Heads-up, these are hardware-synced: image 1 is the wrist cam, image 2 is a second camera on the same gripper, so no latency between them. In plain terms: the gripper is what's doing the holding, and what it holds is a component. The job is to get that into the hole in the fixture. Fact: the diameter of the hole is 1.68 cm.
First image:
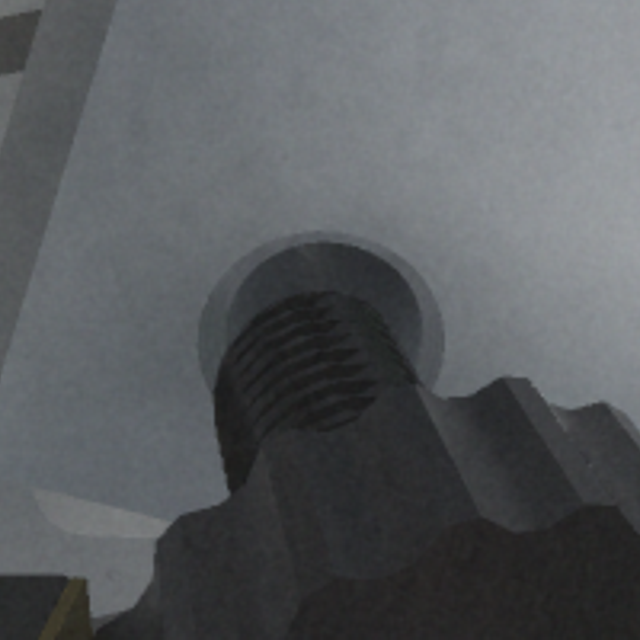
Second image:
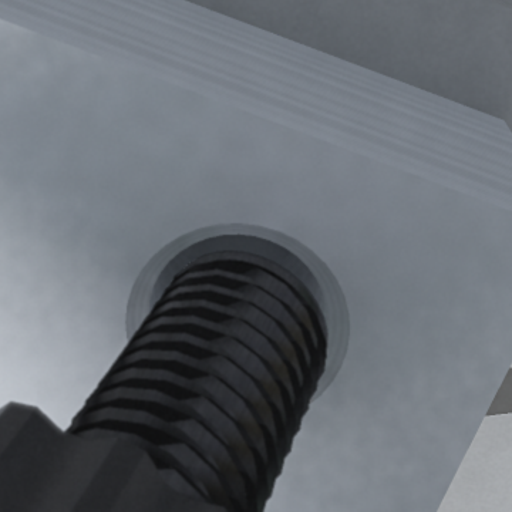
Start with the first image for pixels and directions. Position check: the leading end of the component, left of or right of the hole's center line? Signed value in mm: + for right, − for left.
-0.4

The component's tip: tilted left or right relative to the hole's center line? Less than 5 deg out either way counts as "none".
left

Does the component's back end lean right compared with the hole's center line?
yes

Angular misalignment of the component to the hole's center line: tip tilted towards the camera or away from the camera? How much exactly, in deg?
away, 9 deg

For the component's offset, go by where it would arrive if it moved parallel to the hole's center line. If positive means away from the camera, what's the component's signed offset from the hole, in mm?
+1.8 mm

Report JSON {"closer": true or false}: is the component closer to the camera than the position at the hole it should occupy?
{"closer": false}
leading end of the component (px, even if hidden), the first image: (308, 377)
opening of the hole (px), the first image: (322, 344)
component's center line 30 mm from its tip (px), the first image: (386, 597)
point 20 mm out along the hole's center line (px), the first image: (284, 498)
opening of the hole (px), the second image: (236, 327)
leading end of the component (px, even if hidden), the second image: (246, 324)
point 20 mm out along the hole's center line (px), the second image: (234, 458)
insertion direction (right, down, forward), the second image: [0.08, -0.24, 0.97]
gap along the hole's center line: 2.4 mm
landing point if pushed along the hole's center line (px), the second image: (246, 311)
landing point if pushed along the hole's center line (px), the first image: (312, 361)

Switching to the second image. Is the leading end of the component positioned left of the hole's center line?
no

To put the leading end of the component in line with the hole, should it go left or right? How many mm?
left, 0.9 mm

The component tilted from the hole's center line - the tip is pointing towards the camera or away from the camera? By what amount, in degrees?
towards, 4 deg

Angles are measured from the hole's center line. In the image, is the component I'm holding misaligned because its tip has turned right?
Yes

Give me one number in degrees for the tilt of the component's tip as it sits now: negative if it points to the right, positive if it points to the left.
-17°
